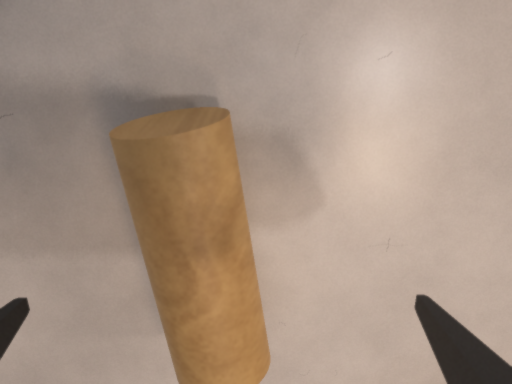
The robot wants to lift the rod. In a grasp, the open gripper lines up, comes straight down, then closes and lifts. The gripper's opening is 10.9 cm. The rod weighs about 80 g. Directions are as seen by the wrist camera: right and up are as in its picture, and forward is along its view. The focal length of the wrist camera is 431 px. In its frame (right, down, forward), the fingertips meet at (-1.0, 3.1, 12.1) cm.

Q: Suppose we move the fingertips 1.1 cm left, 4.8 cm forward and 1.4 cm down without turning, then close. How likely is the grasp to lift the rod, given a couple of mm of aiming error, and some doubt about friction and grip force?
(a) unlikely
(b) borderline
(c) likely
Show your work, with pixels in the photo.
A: Open fingertips: (65, 307) and (342, 305)
Their height above the table: 2.3 cm
Way in: clear.
The fingers overlap it by 1.8 cm from their tips.
Width at the pads: 3.9 cm
Once gripped, the pads press on it about 10° from head-on.
Weight: about 80 g
Center of mass: (200, 256), 2.1 cm horizontally from the middle of where it's gripped
The pads can hold that.
Answer: c

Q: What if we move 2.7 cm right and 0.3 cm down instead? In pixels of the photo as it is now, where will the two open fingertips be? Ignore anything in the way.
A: (124, 314) and (511, 311)

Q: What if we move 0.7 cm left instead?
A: (2, 303) and (388, 301)

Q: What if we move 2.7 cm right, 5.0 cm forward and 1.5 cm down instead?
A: (162, 307) and (435, 306)

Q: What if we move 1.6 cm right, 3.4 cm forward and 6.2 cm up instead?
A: (122, 106) and (425, 103)
